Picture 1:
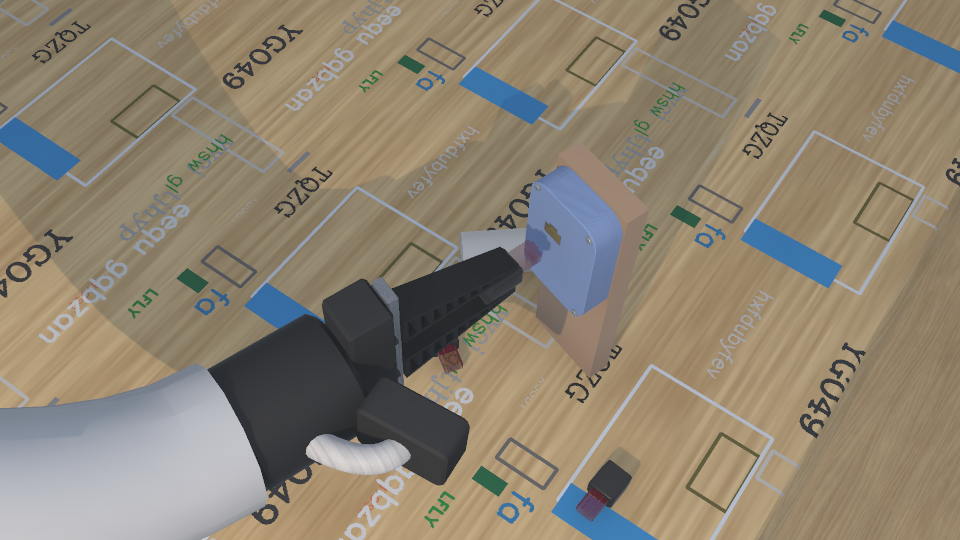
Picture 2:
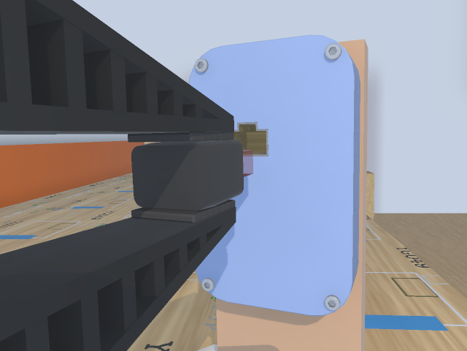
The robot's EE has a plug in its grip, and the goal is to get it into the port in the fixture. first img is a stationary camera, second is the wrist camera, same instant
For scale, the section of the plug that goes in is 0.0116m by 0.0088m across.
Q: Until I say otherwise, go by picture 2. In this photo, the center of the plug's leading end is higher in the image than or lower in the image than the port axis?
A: lower
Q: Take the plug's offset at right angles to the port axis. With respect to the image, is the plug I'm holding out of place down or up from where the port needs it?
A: down
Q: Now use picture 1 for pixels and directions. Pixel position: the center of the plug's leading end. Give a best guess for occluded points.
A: [534, 249]
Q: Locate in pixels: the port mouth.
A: [552, 233]
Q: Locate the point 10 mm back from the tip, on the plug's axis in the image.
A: [520, 259]
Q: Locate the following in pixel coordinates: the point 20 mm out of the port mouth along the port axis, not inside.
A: [522, 252]
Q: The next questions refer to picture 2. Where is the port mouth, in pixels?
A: [247, 142]
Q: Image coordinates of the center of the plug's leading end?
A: [234, 161]
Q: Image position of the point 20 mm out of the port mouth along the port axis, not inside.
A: [220, 144]
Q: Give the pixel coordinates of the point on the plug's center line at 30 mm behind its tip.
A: [178, 174]
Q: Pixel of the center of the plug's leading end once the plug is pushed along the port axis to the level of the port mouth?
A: [249, 158]
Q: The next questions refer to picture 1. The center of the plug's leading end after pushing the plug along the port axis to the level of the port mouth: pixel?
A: [552, 238]
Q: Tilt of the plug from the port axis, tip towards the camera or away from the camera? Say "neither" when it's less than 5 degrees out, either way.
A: neither
